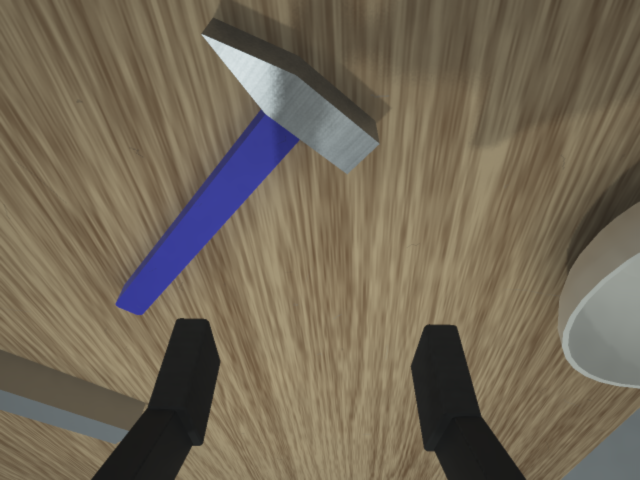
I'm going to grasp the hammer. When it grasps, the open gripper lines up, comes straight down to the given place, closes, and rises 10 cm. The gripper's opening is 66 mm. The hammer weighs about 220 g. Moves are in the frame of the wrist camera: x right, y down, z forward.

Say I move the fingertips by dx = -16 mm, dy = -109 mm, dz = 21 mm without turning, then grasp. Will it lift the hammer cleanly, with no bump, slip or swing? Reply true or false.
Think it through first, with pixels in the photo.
Open fingertips: (188, 40) and (361, 44)
Their height above the table: 9 mm
Way in: clear.
The fingers overlap it by 11 mm from their tips.
Width at the pads: 34 mm
Once gripped, the pads press on it about 15° from head-on.
Weight: about 220 g
Center of mass: (288, 124), 33 mm horizontally from the middle of where it's gripped
The pads can hold that.
Answer: true

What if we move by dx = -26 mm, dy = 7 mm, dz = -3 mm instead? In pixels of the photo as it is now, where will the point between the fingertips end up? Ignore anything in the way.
(234, 368)

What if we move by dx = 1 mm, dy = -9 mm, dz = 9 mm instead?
(317, 312)

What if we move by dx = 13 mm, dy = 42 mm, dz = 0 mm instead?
(354, 473)

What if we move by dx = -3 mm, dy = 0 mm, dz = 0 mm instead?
(306, 344)

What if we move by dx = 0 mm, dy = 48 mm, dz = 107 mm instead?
(317, 378)

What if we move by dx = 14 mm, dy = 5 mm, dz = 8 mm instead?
(355, 353)

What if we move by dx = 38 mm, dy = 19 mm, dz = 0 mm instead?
(431, 403)

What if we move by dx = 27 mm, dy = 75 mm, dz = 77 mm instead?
(369, 450)
